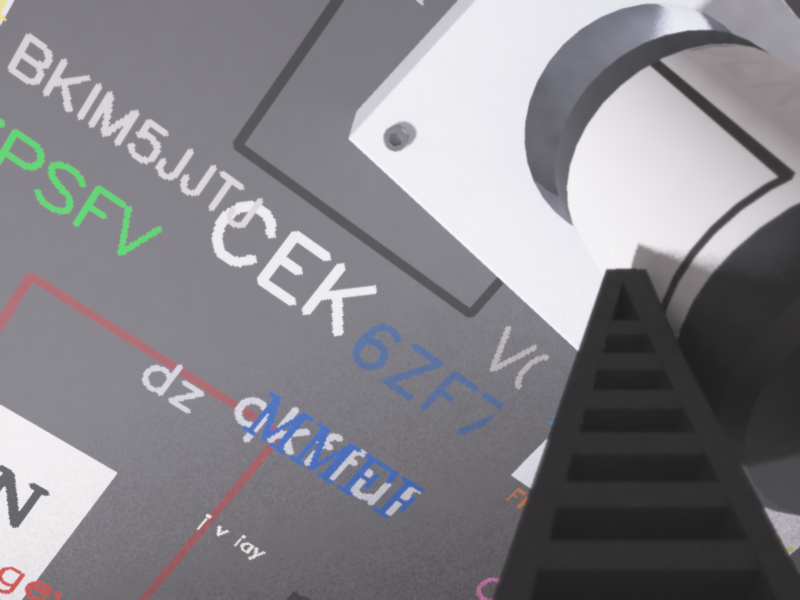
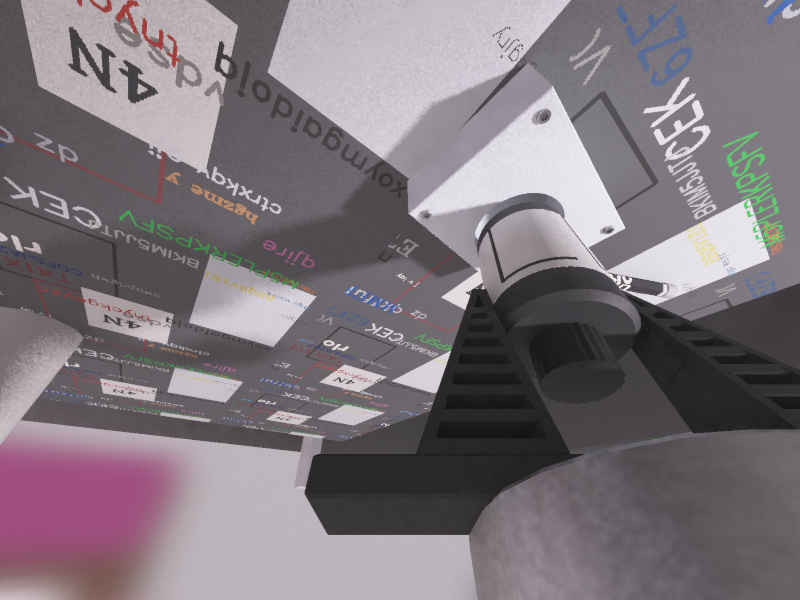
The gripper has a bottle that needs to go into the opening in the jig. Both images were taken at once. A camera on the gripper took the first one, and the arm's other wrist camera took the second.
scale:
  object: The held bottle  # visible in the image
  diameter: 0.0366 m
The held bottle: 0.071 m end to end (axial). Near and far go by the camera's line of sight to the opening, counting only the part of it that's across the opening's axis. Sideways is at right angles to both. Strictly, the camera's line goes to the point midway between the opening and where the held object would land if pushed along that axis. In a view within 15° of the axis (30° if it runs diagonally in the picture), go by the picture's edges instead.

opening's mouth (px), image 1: (642, 129)
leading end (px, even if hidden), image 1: (667, 145)
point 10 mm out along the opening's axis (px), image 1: (661, 141)
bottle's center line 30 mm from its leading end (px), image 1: (762, 244)
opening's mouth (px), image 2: (518, 231)
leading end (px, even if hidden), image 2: (520, 241)
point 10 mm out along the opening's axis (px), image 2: (524, 246)
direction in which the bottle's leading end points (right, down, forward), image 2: [0.12, -0.64, 0.76]
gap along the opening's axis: 8.1 mm
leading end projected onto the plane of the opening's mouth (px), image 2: (515, 229)
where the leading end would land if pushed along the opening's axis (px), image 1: (651, 135)
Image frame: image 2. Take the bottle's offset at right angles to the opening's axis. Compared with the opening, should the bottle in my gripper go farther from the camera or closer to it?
It should go farther from the camera.
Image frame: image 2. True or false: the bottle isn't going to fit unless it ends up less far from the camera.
False
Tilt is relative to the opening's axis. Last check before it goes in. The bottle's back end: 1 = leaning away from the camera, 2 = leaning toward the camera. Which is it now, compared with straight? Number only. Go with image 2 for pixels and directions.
2
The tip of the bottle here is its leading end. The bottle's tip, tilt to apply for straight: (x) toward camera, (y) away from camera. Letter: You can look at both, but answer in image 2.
x
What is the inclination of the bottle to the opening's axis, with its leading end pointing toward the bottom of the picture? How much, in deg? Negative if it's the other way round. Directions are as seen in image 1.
-12
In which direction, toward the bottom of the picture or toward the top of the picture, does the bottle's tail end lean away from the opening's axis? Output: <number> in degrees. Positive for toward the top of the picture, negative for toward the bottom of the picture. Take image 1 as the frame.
-12
